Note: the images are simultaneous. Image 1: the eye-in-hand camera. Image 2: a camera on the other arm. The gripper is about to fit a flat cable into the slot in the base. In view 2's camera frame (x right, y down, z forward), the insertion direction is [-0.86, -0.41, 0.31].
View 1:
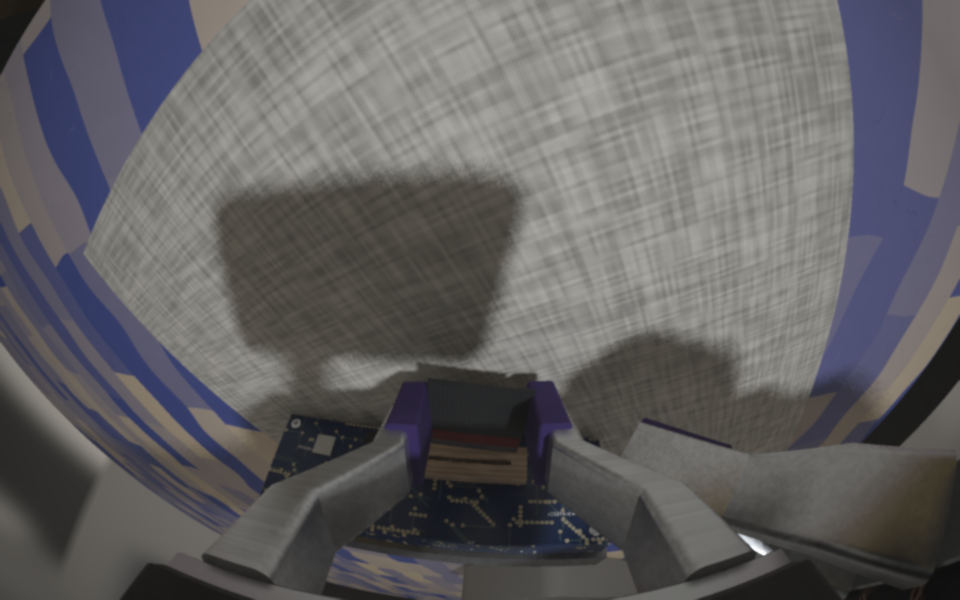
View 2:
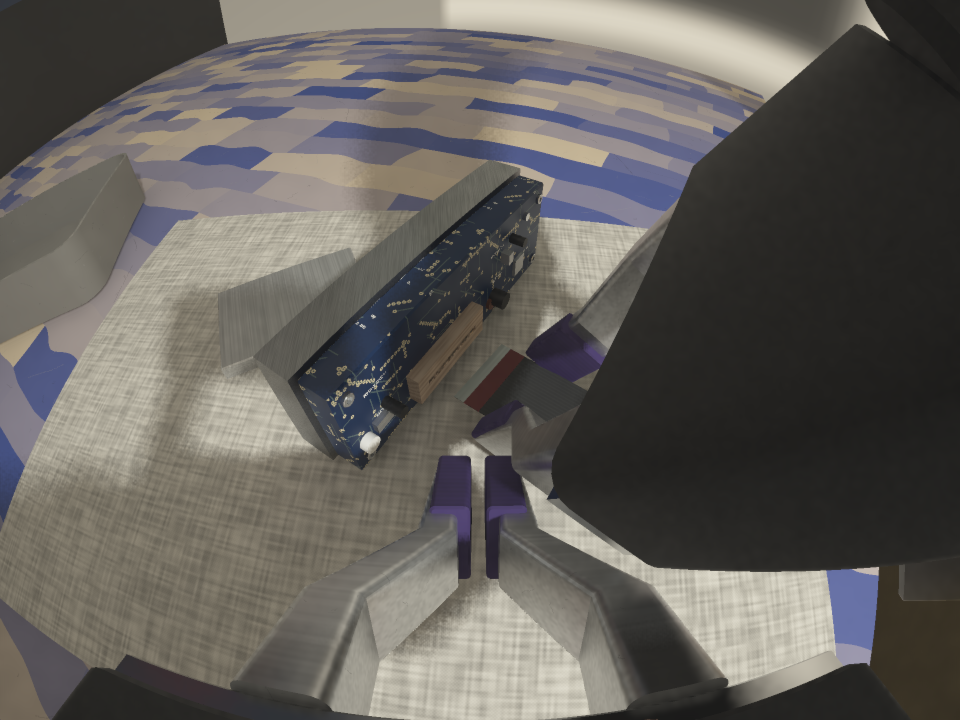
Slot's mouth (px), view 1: (469, 460)
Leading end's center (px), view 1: (473, 448)
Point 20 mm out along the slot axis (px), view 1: (467, 433)
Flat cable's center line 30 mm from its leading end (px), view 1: (480, 398)
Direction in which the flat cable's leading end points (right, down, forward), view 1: [-0.07, 0.76, 0.65]
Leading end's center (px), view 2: (478, 369)
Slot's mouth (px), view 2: (453, 353)
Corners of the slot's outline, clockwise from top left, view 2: (475, 325), (475, 328), (429, 383), (429, 381)
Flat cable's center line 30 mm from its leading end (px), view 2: (553, 411)
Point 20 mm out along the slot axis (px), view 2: (501, 377)
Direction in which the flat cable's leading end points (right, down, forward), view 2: [-0.82, -0.46, 0.35]
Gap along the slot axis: 11.8 mm
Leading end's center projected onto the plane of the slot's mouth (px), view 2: (450, 355)
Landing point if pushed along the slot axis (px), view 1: (474, 463)
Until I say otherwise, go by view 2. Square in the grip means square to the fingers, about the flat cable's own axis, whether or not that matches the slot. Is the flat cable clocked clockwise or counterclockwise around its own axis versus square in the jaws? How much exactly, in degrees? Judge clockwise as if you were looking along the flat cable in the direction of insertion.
Clockwise, 5 degrees
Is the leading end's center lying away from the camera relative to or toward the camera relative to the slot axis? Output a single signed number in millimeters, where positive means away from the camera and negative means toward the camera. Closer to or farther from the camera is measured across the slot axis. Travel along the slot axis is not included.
-1.8
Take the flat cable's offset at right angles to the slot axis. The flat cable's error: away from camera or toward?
Toward the camera.
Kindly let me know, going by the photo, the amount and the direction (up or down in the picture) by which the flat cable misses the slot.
Down, 1.0 mm
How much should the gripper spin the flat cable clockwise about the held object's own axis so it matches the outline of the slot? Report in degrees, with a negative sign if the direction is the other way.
-1
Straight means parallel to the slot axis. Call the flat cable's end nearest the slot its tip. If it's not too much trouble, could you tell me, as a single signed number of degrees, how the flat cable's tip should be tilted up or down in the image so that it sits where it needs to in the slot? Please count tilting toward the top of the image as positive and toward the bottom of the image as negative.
-4°
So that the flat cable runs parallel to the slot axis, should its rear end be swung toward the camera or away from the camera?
Away
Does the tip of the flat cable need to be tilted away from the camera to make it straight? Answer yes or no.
no
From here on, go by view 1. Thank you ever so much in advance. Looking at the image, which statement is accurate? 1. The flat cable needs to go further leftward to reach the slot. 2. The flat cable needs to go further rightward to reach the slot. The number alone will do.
1
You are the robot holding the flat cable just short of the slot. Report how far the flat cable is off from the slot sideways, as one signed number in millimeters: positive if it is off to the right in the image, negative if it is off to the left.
+1.7 mm
